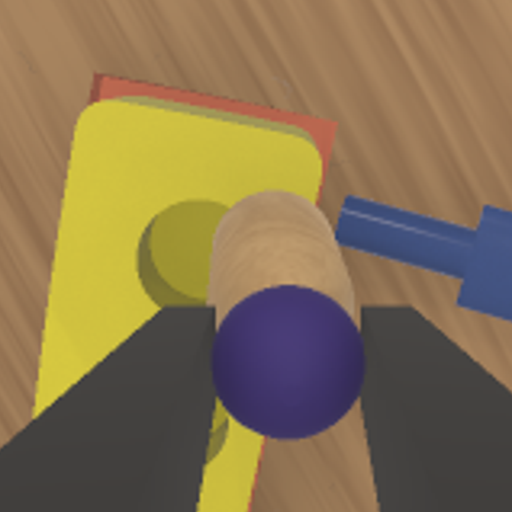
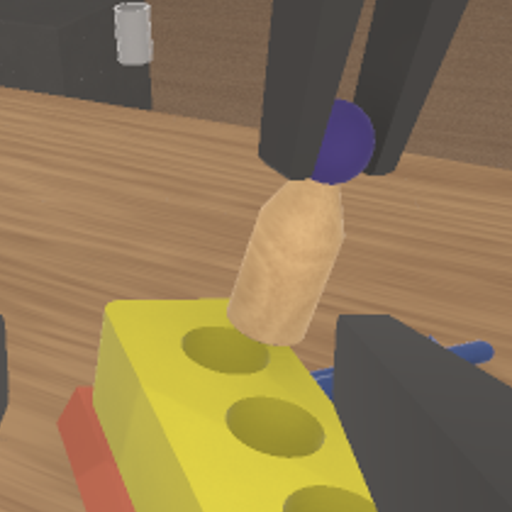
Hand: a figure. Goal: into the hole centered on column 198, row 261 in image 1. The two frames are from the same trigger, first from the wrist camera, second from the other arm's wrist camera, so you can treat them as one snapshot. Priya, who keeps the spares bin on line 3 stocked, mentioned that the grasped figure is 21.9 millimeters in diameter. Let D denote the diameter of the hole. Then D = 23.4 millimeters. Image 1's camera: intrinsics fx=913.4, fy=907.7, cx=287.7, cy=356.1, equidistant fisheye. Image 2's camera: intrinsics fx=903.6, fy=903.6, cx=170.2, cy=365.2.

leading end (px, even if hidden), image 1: (273, 249)
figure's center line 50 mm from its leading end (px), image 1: (287, 356)
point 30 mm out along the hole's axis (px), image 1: (180, 302)
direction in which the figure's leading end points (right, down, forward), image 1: [-0.05, -0.39, 0.92]
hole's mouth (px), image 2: (225, 349)
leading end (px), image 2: (265, 323)
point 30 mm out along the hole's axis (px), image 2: (249, 244)
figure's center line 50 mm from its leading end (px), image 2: (329, 149)
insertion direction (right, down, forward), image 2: [-0.16, 0.84, 0.53]
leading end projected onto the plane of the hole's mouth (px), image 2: (262, 336)
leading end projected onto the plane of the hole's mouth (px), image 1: (274, 244)

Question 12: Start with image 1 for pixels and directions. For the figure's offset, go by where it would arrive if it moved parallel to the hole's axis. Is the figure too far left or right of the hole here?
right

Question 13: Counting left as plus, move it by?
13.9 mm

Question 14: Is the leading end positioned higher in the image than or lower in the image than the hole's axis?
higher

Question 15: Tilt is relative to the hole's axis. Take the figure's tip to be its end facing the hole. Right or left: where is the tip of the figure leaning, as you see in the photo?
left

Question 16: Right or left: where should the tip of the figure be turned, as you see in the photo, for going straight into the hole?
right

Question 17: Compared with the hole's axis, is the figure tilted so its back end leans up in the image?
no
